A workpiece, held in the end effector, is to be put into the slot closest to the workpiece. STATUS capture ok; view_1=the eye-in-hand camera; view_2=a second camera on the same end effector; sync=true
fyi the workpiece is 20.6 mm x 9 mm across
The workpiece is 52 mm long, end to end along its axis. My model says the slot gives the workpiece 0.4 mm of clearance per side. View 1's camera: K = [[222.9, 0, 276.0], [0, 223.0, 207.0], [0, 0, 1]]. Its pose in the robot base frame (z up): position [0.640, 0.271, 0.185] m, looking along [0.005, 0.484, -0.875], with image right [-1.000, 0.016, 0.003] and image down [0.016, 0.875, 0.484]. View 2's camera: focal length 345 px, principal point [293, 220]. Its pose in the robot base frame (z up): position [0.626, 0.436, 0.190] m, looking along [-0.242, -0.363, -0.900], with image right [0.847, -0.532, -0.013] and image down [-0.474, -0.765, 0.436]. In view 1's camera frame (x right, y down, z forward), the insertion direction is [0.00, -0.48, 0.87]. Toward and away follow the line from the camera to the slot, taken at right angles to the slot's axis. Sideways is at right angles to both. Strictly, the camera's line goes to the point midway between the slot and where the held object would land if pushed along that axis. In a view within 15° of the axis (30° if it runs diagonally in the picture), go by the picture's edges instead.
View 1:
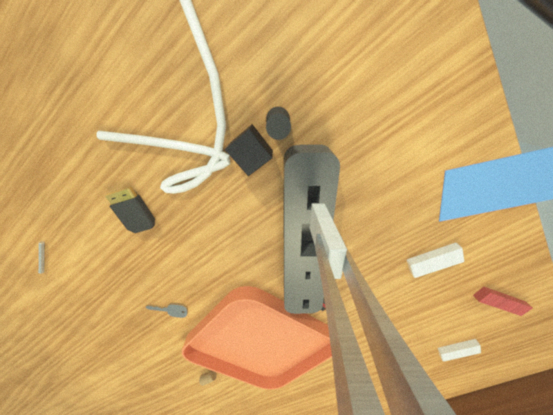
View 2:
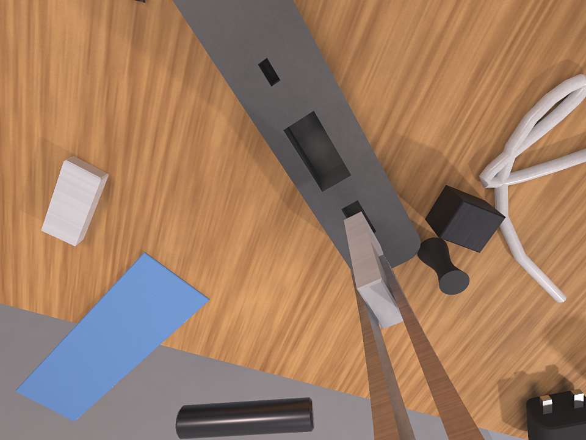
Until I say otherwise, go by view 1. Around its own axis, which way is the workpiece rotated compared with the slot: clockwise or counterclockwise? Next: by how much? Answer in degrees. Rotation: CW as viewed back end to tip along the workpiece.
clockwise, 1°
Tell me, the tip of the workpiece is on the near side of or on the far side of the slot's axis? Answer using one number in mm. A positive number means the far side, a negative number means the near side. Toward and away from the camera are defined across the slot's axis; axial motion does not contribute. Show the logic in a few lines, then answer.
View 1: tip at [316, 215], slot at [313, 198]
View 2: tip at [362, 232], slot at [358, 220]
Let g be the gap along the axis, d the offset away from view 1's camera, and s the offset to the right in view 1
s ≈ -1.7 mm
In view 1 it looks 12.9 mm out along the axis: 0.47 g + 0.88 d + 0.01 s = 12.9
In view 2 it looks 5.6 mm out along the axis: 0.46 g - 0.77 d + 0.43 s = 5.6
Solving: g = 20.2 mm, d = 3.9 mm
=> 3.9
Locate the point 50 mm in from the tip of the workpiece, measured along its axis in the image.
[335, 263]
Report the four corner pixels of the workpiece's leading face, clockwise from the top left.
[312, 204], [323, 204], [320, 226], [310, 226]
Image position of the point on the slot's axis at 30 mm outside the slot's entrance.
[319, 217]
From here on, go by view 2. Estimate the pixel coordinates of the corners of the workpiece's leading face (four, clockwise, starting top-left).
[345, 219], [360, 212], [378, 243], [363, 250]
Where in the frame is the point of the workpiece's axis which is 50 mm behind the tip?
[381, 303]
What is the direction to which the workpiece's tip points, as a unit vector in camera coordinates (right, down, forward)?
[0.04, -0.46, 0.89]
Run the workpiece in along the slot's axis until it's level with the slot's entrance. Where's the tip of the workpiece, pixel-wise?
[355, 214]
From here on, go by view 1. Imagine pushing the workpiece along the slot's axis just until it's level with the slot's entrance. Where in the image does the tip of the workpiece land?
[312, 202]
